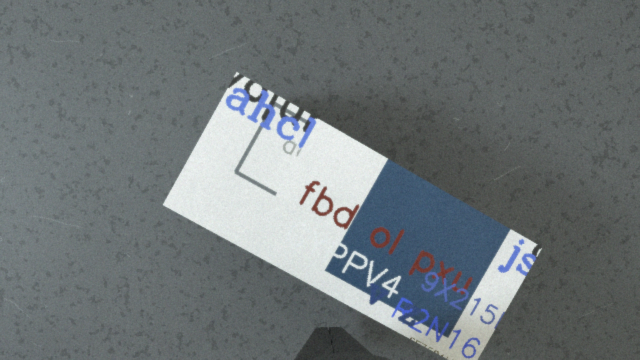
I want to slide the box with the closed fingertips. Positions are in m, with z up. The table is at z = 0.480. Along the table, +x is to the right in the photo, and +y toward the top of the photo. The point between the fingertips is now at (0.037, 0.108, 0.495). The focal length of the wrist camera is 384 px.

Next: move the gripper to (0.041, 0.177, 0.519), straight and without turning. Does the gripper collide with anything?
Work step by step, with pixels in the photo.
Path of the gripper's tip: (328, 344) to (348, 176)
Height above the table: 0.015 m to 0.039 m
After 0.015 m, a finger hits the box at (381, 321).
Answer: Yes
